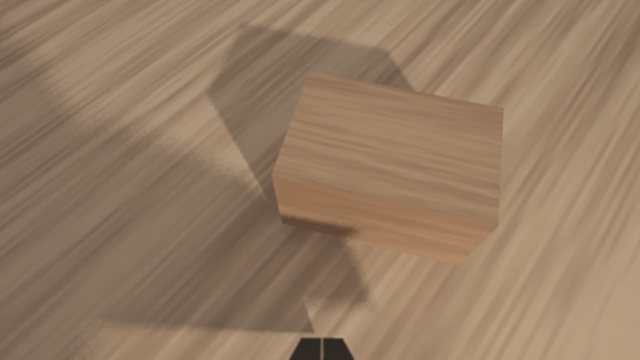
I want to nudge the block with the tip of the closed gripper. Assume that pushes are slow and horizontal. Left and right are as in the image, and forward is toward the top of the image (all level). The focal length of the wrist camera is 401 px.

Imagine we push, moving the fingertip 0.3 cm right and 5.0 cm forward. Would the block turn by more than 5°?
Yes.

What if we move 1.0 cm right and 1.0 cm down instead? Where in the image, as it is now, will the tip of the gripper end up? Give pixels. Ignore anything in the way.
(357, 357)

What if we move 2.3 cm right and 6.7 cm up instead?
(506, 300)
